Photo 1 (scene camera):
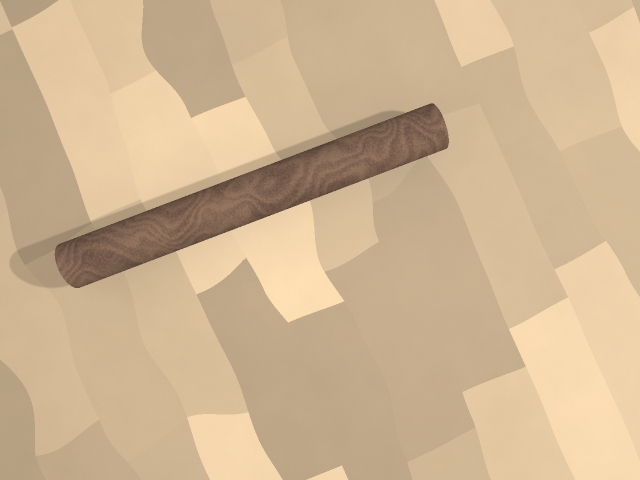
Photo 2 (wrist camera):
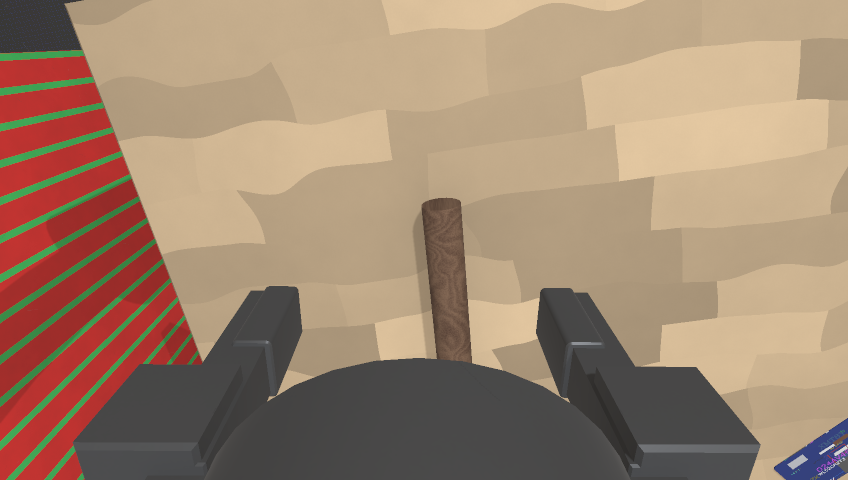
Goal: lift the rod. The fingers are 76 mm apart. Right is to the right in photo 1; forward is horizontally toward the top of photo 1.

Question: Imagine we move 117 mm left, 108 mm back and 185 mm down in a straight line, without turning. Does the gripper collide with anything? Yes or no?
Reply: Yes
